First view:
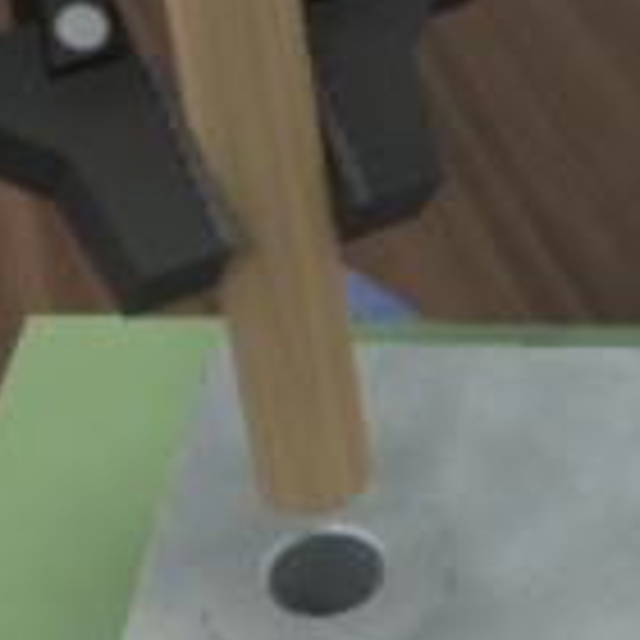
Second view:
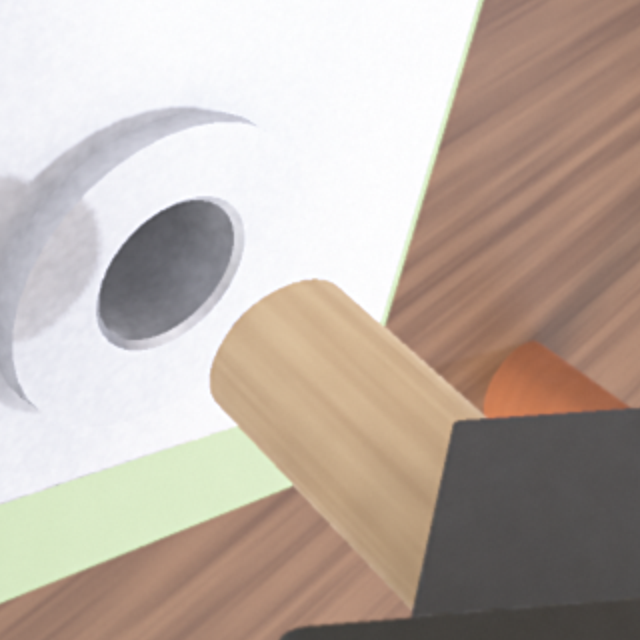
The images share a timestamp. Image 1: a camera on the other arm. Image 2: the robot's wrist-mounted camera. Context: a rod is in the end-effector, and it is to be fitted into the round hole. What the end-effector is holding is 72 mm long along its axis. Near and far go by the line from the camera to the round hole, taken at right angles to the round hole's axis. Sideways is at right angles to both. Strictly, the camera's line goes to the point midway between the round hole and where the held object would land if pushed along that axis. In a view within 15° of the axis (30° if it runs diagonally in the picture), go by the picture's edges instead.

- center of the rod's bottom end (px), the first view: (316, 486)
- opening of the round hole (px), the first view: (325, 569)
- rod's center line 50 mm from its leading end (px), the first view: (245, 74)
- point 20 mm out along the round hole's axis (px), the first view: (312, 435)
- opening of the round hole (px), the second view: (174, 272)
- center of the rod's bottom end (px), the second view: (275, 339)
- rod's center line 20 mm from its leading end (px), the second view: (428, 488)
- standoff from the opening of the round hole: 12.6 mm
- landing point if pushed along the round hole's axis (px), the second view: (173, 274)
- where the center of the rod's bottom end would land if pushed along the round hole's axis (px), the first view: (324, 569)

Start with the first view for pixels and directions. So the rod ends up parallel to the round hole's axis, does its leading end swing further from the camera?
yes

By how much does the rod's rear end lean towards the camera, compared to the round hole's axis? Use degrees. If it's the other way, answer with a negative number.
-8

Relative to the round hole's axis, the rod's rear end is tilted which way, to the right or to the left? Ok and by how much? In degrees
left, 3°

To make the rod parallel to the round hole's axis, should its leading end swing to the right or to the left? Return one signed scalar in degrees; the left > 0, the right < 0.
3

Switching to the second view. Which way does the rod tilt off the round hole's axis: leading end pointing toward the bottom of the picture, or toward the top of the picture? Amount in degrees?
up, 8°
